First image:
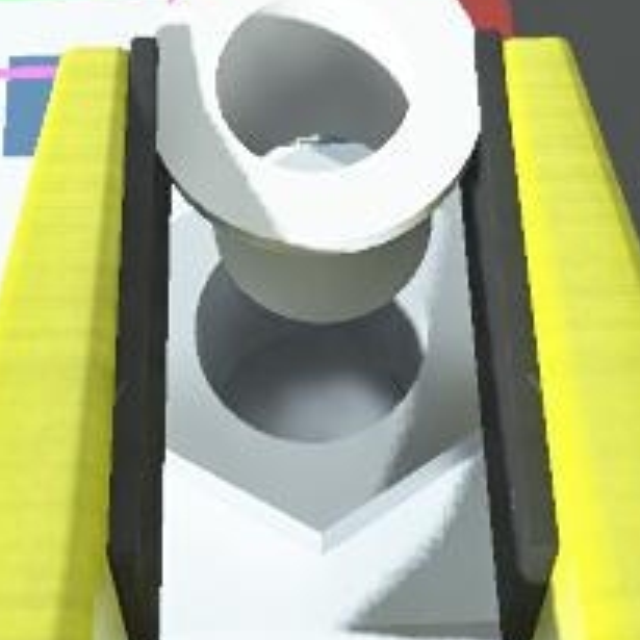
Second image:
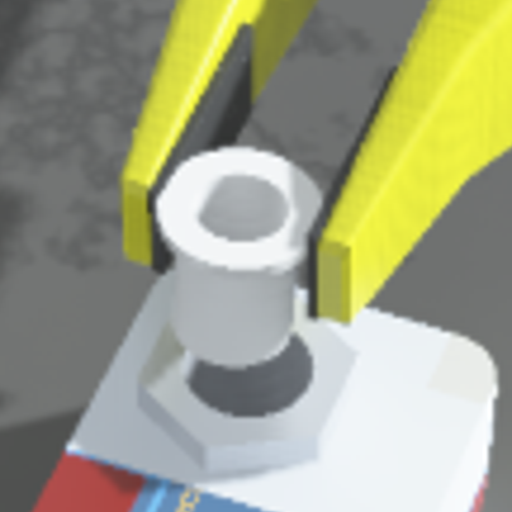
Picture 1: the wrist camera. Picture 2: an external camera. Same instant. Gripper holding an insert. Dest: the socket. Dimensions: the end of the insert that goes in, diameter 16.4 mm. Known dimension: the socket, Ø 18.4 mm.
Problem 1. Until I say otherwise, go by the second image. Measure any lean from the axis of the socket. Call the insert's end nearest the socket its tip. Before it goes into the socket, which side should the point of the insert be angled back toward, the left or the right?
It should be angled back toward the right.

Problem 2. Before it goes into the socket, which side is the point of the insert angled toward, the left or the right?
It's angled toward the left.

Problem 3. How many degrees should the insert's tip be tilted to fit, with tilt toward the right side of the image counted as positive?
2.0°

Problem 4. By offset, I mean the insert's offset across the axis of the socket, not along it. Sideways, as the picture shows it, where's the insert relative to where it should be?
Too far left

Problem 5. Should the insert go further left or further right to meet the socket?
right

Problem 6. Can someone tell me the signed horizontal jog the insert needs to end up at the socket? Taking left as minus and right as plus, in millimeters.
+2 mm

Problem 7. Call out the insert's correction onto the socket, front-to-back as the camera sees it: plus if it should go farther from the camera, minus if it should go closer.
+3 mm

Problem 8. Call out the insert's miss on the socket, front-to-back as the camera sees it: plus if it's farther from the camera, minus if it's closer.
-3 mm

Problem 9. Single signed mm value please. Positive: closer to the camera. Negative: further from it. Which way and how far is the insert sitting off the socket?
3

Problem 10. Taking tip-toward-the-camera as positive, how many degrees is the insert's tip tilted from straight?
2.5 degrees
